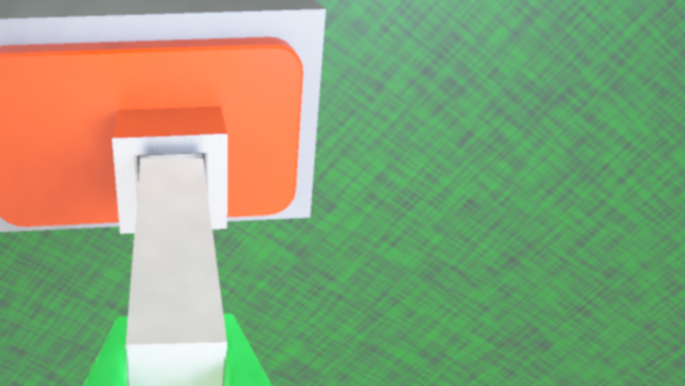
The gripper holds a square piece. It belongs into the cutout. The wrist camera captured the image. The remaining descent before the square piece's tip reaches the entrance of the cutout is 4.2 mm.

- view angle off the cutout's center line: 33°
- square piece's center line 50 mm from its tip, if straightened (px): (174, 330)
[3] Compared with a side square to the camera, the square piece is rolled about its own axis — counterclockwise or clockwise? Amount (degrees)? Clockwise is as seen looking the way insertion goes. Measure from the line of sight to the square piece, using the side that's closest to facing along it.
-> clockwise, 2°
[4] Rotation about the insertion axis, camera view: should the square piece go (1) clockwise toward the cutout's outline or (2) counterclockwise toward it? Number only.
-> 2
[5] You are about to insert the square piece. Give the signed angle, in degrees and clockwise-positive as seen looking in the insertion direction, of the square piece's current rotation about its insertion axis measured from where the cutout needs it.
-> +2°
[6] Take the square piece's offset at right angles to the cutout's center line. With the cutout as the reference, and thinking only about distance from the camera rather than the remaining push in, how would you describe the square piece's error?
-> Closer to the camera than the target
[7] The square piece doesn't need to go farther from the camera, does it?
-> Yes, it does.
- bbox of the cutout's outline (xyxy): [136, 154, 205, 215]
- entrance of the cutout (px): (172, 185)
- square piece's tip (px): (171, 184)
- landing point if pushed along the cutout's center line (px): (171, 176)
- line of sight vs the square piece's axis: 33°
